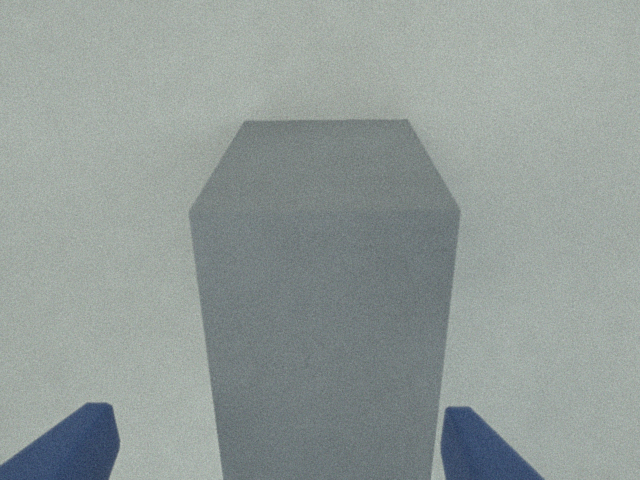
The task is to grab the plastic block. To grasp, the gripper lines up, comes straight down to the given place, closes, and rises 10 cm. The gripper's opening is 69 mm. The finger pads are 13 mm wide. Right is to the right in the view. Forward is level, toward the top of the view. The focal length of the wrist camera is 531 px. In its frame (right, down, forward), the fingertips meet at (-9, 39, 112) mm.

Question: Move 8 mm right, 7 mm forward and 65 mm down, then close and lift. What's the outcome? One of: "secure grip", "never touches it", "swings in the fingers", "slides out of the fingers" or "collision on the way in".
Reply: secure grip

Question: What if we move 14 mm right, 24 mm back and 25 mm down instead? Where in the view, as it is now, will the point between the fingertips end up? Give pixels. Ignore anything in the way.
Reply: (339, 422)

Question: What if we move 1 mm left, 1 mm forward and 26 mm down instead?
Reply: (284, 345)
